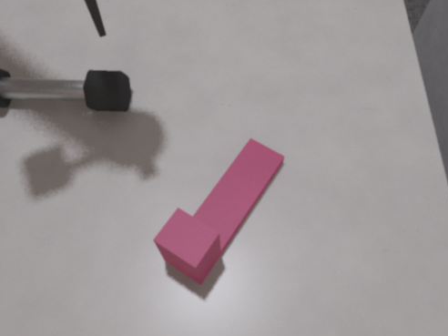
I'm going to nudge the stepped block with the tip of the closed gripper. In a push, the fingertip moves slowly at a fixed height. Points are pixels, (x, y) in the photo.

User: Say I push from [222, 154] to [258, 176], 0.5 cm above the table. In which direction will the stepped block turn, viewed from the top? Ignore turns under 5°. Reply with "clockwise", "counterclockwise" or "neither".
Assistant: clockwise
